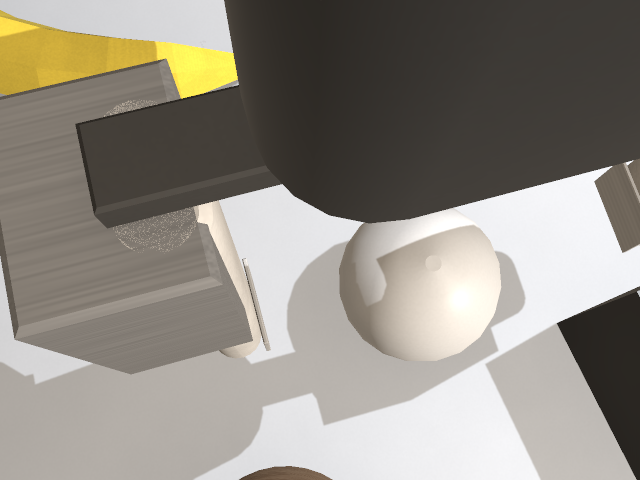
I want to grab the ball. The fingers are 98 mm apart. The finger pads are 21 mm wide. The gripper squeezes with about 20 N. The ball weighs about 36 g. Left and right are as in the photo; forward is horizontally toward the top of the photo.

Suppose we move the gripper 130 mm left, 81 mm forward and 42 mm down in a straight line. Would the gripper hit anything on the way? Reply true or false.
true
